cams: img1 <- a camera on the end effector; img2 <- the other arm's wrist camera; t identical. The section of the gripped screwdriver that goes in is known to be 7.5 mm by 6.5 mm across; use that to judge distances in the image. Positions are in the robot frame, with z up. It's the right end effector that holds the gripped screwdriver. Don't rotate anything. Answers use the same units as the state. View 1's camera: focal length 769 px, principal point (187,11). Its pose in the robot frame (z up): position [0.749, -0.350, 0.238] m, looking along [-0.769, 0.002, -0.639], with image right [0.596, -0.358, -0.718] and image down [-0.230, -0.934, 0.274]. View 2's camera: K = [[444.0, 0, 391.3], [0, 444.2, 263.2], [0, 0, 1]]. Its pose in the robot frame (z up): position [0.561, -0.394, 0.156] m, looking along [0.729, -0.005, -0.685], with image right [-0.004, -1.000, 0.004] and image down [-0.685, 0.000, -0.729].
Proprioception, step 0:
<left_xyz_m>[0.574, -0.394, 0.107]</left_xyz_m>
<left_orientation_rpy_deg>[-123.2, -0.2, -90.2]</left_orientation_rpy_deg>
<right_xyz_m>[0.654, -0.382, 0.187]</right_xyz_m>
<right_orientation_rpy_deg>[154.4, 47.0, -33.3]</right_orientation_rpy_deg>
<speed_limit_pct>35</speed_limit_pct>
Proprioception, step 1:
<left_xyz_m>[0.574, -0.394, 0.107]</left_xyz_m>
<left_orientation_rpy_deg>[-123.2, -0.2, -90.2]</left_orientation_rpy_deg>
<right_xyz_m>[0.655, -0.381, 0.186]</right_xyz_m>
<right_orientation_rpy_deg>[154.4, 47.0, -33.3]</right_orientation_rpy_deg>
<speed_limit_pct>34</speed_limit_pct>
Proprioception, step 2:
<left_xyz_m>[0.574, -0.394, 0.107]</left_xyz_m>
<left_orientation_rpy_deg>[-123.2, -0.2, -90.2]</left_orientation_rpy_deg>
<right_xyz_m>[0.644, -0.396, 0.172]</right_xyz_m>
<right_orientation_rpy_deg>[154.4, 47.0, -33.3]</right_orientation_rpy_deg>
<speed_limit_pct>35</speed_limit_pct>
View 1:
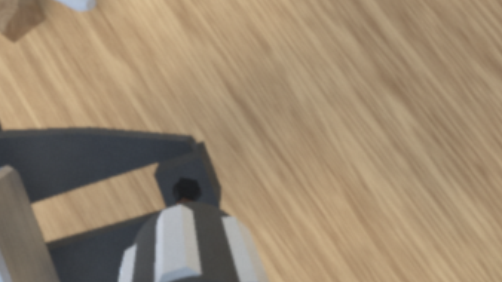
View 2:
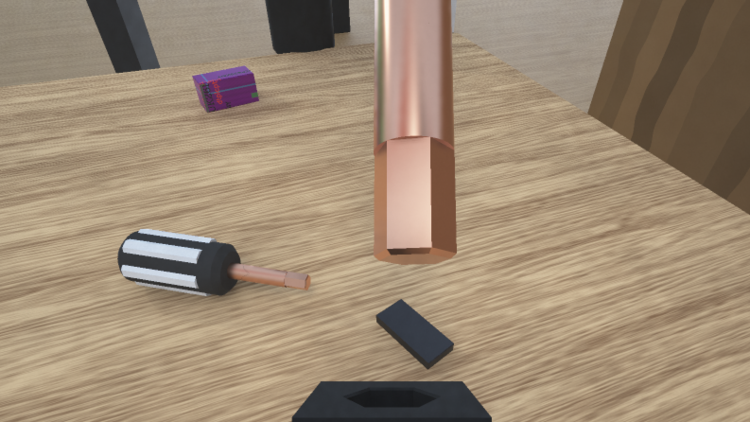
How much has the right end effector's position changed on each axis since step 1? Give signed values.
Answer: [-0.011, -0.015, -0.014]

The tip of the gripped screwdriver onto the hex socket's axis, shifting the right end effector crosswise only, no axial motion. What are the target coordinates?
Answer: [0.644, -0.394, 0.172]

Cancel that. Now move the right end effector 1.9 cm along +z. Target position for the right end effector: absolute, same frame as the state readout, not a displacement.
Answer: [0.644, -0.396, 0.191]

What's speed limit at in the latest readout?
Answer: 35%
